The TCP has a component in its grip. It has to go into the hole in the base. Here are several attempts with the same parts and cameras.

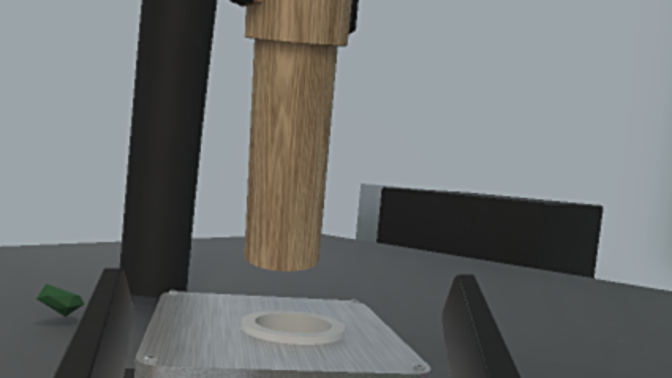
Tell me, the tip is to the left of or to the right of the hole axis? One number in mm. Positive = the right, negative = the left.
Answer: -7.3
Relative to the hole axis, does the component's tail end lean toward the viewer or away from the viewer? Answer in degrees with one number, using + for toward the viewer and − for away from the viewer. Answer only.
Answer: 13
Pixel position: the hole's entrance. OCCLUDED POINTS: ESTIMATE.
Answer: [293, 322]
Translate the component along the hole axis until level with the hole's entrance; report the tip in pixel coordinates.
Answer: [276, 322]
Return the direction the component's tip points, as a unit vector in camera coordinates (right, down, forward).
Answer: [-0.08, 0.94, 0.32]

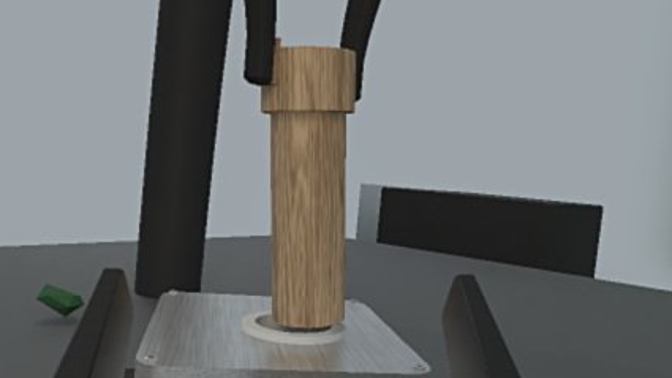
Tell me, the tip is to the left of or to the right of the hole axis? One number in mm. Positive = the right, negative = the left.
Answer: 6.1
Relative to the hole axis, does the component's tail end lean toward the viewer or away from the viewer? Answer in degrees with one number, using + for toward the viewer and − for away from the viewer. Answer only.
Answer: 3
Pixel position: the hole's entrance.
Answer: [293, 322]
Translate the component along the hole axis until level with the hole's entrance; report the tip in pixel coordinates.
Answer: [308, 322]
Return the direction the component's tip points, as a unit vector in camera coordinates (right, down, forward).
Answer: [0.00, 0.99, 0.15]
